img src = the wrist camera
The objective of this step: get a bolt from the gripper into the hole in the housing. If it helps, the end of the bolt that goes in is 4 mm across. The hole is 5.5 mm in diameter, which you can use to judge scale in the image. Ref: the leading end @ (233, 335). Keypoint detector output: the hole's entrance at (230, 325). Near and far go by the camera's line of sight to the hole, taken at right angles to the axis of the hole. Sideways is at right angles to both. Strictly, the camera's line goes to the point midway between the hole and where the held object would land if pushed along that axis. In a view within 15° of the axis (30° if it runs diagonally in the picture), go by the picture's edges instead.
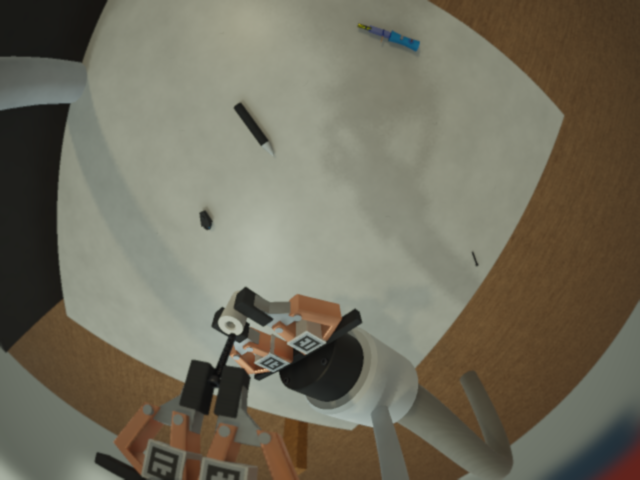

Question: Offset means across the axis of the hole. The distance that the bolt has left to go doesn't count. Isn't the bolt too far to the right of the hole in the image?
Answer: Yes

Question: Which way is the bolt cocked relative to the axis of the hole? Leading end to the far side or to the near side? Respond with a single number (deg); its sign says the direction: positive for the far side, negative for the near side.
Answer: 0

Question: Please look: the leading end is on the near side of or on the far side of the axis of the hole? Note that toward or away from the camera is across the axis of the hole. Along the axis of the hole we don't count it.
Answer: Near side

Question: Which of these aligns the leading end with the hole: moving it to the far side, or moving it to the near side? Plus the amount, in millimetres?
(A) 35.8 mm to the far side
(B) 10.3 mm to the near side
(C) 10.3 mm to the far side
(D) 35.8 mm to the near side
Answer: C
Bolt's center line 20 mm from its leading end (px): (220, 365)
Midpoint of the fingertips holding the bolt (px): (221, 368)
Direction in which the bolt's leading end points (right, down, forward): [0.04, -0.41, 0.91]
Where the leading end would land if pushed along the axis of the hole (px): (241, 316)
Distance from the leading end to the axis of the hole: 10.8 mm
